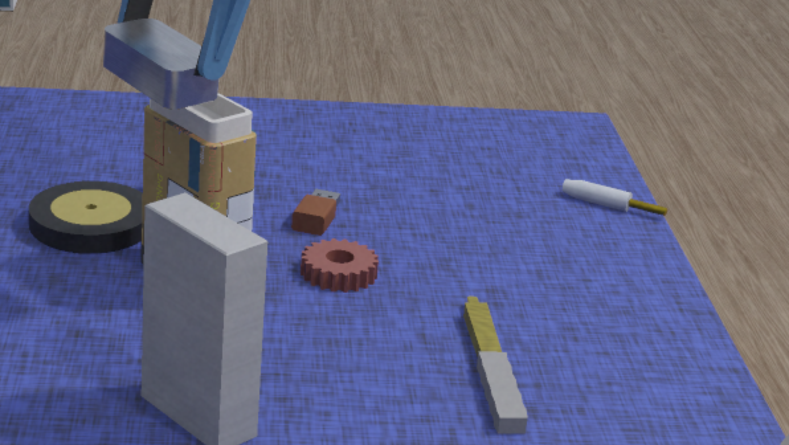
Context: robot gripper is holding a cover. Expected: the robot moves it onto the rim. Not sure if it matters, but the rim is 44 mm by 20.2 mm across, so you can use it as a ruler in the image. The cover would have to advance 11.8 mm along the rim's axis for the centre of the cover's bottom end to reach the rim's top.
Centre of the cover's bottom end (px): (159, 81)
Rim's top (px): (200, 99)
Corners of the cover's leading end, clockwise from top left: (98, 64), (150, 52), (222, 98), (169, 111)
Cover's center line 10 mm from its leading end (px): (161, 57)
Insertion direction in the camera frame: [-0.06, 0.92, 0.39]
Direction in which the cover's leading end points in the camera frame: [-0.10, 0.90, 0.43]
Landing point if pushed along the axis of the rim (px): (158, 109)
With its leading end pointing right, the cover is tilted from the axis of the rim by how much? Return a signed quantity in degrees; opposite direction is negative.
-2
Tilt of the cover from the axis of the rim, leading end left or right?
Left
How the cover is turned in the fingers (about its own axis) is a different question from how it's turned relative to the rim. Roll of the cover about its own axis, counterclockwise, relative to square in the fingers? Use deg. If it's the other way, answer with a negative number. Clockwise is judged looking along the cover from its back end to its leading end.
0
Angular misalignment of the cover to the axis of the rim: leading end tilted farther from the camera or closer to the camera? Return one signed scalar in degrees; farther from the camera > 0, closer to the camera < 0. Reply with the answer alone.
3
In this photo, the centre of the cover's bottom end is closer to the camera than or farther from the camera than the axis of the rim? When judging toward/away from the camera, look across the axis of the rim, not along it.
Closer
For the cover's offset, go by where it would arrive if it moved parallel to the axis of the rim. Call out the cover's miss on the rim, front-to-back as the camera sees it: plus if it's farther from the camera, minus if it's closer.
-12 mm
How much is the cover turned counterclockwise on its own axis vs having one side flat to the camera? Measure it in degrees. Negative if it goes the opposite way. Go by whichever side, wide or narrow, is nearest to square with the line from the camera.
36
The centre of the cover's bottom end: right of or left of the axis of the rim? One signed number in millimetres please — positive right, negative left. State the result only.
-16
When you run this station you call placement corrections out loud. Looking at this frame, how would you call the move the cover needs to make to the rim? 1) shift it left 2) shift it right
2
